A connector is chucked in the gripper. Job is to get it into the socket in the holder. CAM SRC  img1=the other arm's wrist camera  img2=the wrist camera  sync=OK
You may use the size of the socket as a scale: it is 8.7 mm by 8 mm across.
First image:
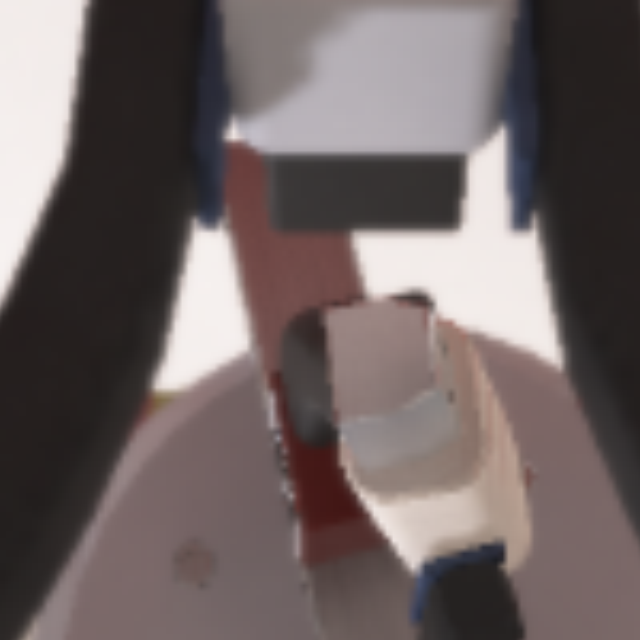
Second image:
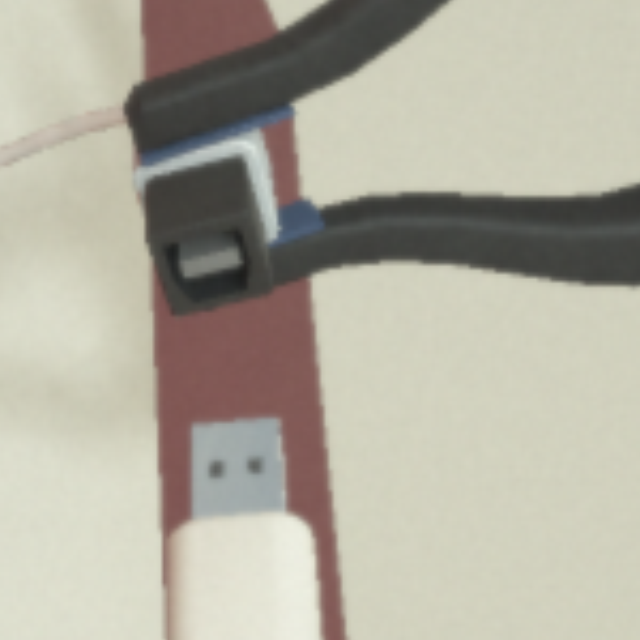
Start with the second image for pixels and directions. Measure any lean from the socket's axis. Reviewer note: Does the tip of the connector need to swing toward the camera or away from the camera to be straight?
The tip needs to swing 11° away from the camera.

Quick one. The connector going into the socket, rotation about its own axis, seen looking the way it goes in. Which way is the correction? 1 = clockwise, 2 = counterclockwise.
2

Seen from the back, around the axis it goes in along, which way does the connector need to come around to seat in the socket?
Counterclockwise

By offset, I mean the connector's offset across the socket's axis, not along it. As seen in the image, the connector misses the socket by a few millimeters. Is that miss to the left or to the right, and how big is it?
To the right, 1.5 mm

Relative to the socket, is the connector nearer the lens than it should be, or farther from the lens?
Farther

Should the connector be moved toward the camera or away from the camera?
toward the camera

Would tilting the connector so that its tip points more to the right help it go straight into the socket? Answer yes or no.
no
